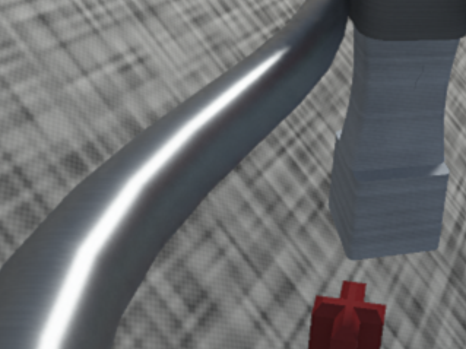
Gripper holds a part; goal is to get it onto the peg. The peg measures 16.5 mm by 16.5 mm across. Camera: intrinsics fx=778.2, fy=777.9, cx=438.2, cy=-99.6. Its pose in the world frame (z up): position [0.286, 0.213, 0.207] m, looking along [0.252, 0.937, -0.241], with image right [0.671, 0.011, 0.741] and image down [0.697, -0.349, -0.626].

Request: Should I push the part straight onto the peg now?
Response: No. Tilt the part's rear end 7° to the near side, pivoting on its leading end. Turn it 22° clockwise, as seen from its rear end. Move the part 4.9 mm left and 3.5 mm to the near side. Then slide it straight on.
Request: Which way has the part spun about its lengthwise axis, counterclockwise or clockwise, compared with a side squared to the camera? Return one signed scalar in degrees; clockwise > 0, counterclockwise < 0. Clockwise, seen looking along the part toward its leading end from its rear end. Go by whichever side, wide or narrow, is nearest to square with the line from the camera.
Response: -21
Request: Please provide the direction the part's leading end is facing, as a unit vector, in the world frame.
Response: [0.64, -0.15, -0.75]
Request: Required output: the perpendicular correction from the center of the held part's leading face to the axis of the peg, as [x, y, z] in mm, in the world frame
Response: [-3.8, -3.5, -3.1]
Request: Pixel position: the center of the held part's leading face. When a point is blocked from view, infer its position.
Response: (381, 226)
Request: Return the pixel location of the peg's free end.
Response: (350, 303)
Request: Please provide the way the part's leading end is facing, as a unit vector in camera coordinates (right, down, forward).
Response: [-0.13, 0.97, 0.21]
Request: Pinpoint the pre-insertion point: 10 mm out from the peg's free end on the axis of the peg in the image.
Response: (354, 268)
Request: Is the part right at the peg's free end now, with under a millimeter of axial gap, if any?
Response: No
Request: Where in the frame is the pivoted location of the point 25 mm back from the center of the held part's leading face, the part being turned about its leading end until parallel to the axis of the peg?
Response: (394, 132)
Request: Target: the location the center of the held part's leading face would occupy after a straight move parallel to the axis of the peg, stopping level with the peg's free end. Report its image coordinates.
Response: (373, 293)
